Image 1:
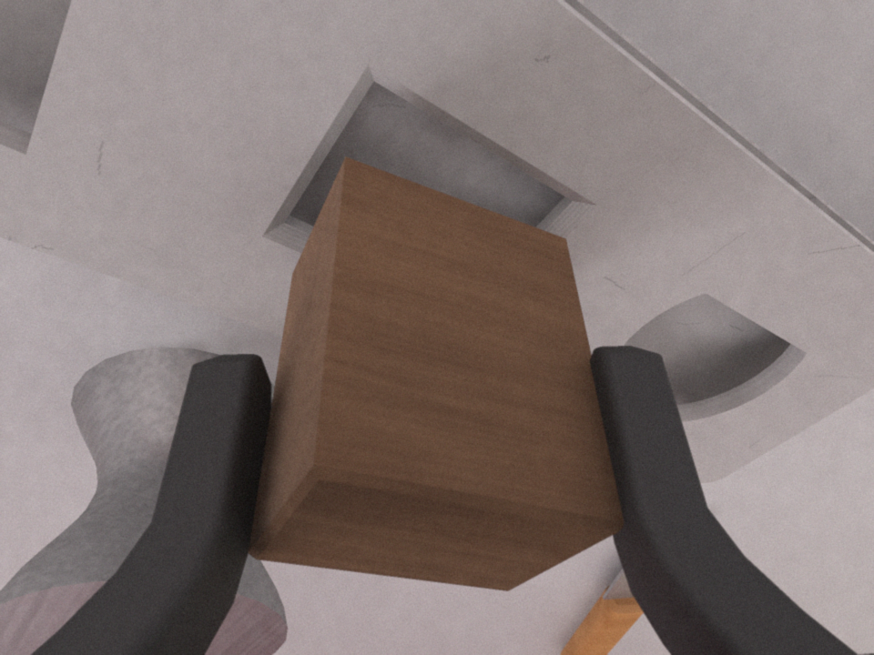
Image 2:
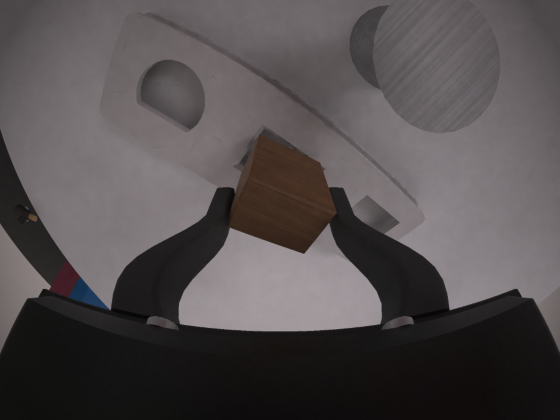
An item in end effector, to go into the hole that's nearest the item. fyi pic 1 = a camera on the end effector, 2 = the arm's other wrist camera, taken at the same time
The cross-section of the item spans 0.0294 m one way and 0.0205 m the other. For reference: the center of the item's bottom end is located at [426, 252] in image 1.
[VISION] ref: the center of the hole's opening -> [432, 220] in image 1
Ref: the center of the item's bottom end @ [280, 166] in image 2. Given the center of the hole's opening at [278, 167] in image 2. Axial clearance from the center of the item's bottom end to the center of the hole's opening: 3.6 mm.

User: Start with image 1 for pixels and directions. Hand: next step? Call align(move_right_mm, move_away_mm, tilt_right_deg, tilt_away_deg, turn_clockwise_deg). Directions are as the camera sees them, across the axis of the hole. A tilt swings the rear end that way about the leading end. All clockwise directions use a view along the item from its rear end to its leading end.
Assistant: align(1.5, -2.2, 6, -5, 9)
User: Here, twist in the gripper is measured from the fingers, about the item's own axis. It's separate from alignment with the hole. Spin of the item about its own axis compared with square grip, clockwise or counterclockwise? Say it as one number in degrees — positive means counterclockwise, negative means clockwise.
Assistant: -26
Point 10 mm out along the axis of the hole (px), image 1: [441, 270]
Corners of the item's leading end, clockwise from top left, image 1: [349, 159], [557, 236], [483, 322], [299, 267]
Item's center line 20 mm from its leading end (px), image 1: [428, 381]
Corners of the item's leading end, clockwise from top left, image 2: [260, 135], [317, 162], [297, 194], [243, 171]
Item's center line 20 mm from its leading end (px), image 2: [280, 190]
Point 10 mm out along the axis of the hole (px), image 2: [275, 179]
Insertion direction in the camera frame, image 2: [0.09, -0.66, 0.75]
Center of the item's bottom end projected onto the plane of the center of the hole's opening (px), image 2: [280, 162]
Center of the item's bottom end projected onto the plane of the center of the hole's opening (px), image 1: [423, 235]
